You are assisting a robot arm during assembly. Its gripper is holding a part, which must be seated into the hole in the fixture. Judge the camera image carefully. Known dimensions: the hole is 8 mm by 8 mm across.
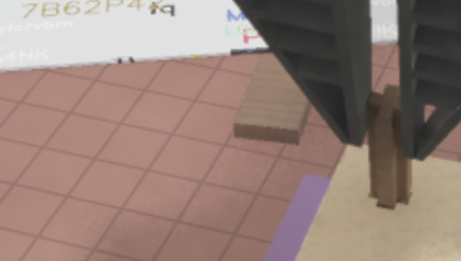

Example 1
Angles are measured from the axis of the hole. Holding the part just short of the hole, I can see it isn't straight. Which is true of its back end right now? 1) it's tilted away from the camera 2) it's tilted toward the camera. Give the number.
2

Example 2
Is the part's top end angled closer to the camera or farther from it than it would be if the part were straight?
It's angled closer to the camera.
